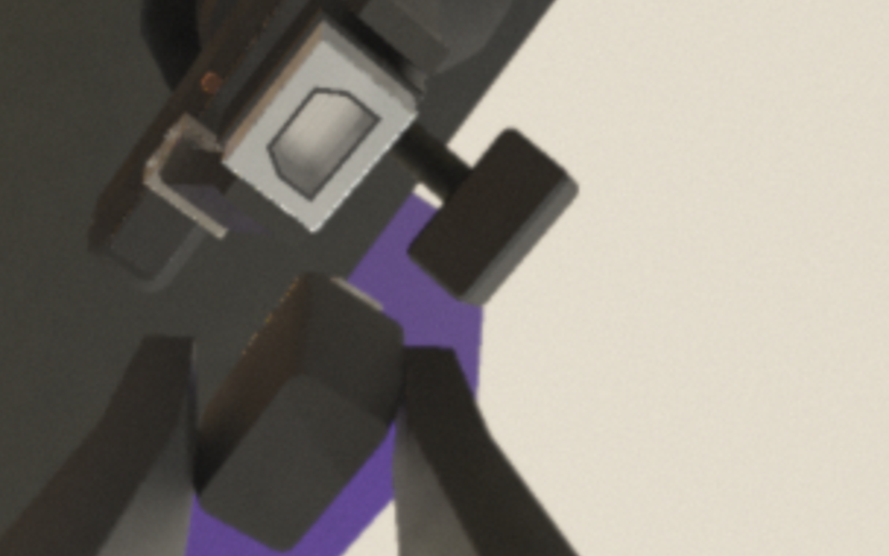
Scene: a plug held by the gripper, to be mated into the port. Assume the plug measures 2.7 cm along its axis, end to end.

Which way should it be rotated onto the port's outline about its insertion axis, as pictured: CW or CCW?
CW

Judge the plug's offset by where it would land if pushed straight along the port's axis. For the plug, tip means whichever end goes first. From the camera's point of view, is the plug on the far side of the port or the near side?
The near side

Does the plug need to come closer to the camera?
No.

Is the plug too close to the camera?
Yes.

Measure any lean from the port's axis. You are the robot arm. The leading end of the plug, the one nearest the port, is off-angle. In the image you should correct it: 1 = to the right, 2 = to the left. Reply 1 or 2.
2

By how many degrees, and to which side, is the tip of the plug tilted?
2° to the right

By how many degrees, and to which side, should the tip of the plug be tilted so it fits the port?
2° to the left
